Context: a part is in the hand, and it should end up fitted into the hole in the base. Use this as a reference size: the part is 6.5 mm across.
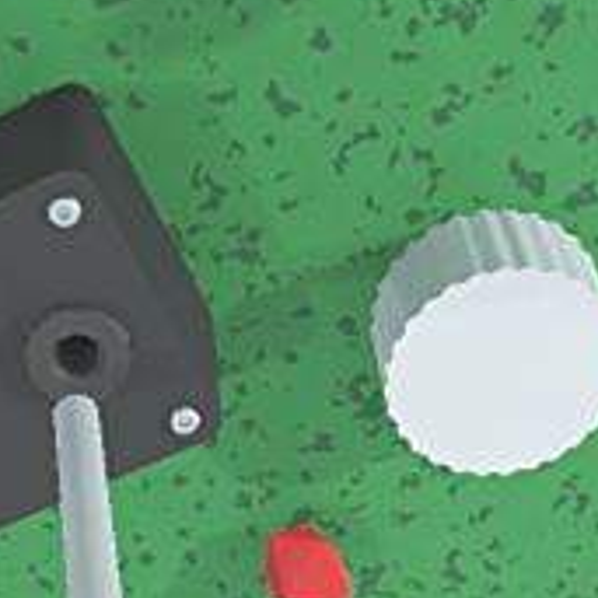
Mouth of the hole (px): (77, 357)
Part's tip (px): (75, 414)
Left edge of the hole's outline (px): (53, 357)
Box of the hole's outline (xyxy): [53, 336, 101, 378]
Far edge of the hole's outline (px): (76, 378)
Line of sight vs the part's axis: 24.5°
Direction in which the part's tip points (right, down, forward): [-0.07, -0.54, 0.84]
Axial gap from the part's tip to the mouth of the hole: 0.9 cm
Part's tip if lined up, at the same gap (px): (76, 387)
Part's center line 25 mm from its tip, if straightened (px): (73, 513)
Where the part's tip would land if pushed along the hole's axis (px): (76, 384)
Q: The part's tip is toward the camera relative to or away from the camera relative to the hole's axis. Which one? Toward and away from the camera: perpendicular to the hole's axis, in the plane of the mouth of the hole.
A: Away
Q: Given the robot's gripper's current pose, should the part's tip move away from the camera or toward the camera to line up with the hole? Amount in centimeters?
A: 0.5 cm toward
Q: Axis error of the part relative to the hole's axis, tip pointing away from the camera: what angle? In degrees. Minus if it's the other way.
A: +8.1
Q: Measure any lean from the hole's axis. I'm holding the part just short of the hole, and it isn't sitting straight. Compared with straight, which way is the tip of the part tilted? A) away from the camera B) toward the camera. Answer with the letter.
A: A
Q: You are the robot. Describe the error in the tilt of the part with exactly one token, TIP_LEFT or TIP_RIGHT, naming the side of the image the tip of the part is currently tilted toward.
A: TIP_LEFT
